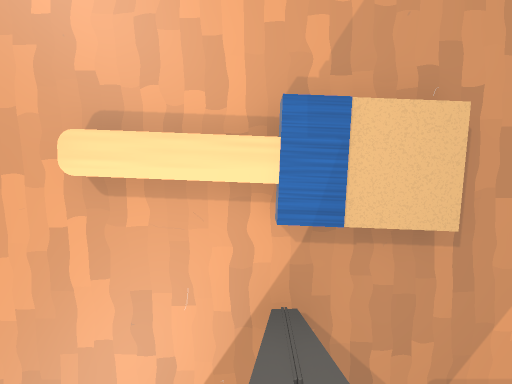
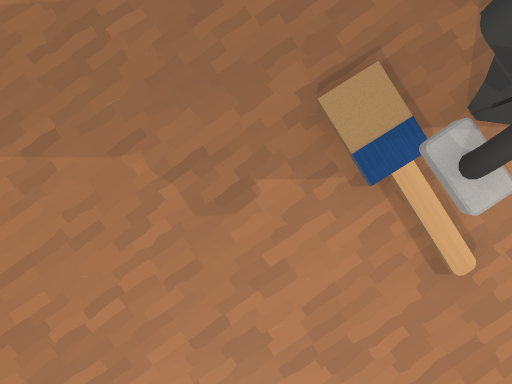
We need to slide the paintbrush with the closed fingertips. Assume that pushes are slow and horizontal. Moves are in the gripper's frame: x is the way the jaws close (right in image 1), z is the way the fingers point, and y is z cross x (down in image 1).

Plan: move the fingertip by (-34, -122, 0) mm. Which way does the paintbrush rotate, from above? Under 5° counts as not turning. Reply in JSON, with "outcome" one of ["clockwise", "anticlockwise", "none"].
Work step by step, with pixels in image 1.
The push goes from (284, 320) to (194, 26).
In image 1, it goes mostly up.
The center of mass is at (297, 161).
The push's line passes left of the center of mass.
Pushing up, left of the center of mass, turns it clockwise.
Answer: {"outcome": "clockwise"}
